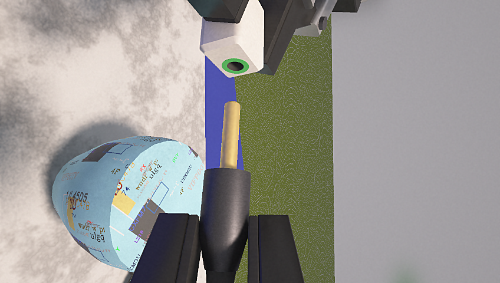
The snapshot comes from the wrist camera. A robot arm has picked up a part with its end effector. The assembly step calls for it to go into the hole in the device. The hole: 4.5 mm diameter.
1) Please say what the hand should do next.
It's lined up and straight, so slide it straight in.

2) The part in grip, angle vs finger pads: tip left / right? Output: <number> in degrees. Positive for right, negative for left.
1.6
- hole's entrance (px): (235, 66)
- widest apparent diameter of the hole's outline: 17 px
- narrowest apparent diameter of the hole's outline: 9 px
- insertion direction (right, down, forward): [0.03, -0.95, 0.30]
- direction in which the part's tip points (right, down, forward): [0.04, -0.95, 0.31]
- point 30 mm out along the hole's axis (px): (229, 178)

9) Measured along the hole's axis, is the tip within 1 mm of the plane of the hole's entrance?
no
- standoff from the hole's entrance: 11 mm
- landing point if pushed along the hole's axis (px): (234, 66)
